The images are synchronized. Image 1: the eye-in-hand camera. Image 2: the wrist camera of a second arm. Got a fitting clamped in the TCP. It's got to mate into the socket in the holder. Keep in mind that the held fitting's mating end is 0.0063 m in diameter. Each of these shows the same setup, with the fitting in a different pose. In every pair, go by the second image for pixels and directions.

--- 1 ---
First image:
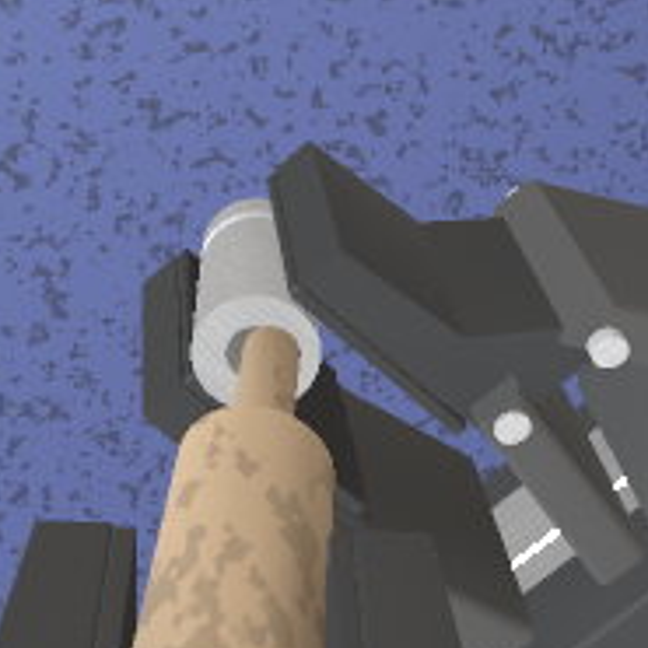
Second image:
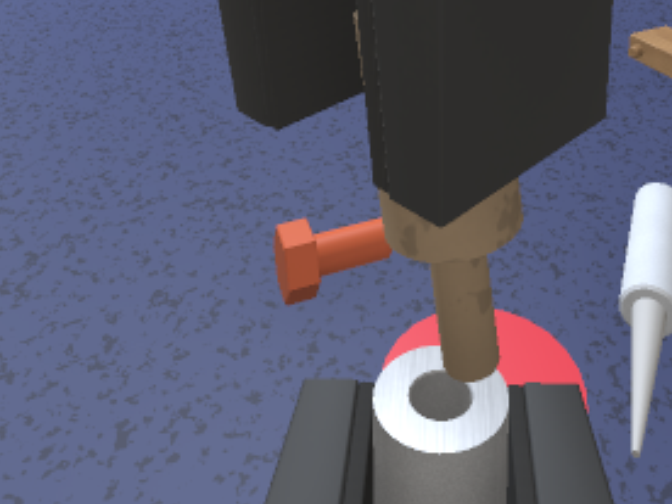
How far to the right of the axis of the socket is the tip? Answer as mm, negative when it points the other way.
3

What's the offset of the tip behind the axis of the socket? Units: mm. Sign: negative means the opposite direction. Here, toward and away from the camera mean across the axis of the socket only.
1
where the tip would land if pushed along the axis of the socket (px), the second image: [471, 388]
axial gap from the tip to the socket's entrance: 3 mm

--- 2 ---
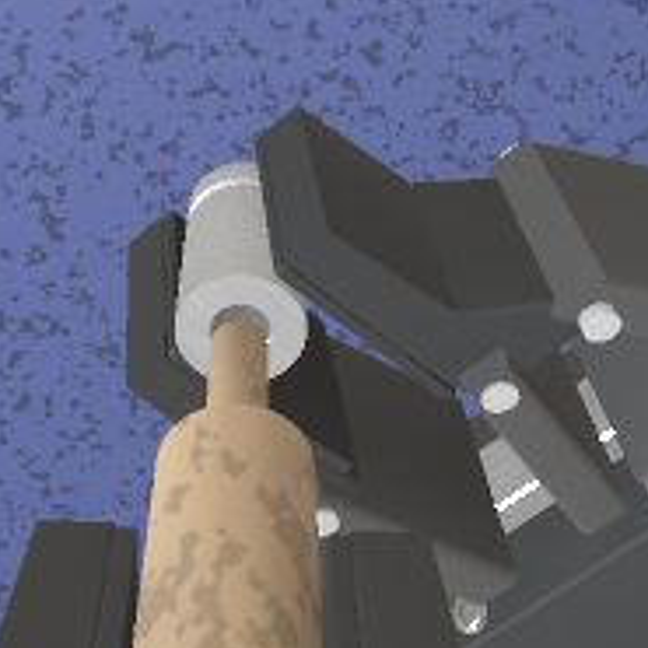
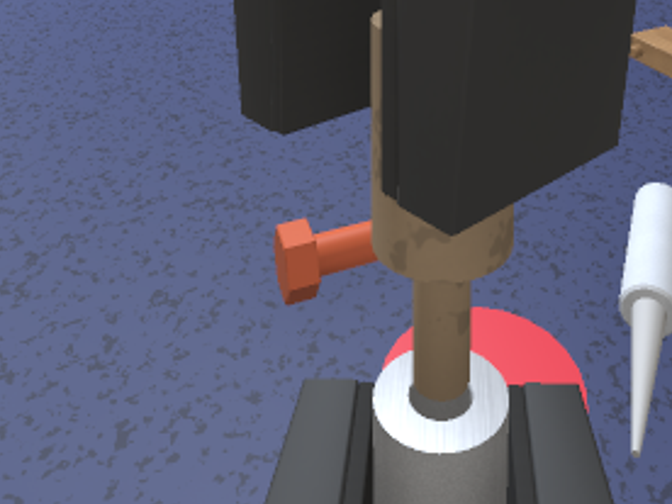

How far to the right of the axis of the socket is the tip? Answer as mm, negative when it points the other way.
0

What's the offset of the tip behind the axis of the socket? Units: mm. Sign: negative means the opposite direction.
0
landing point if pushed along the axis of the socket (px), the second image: [440, 394]
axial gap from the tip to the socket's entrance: 2 mm

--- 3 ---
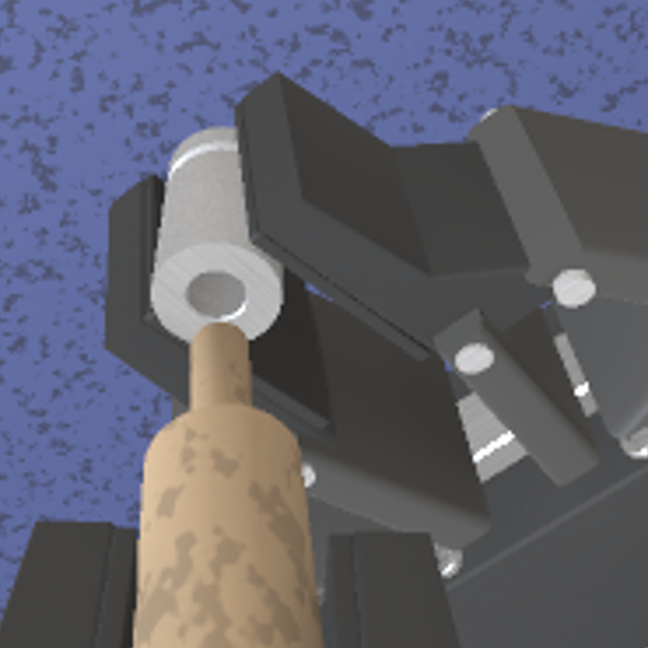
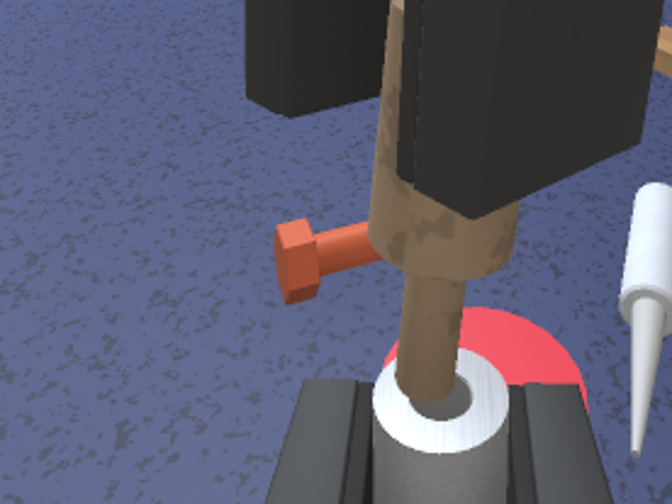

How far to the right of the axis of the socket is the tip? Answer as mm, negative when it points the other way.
-2

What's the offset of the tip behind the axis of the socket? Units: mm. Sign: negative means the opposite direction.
-3
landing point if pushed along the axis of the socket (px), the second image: [424, 413]
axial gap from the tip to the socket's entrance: 4 mm
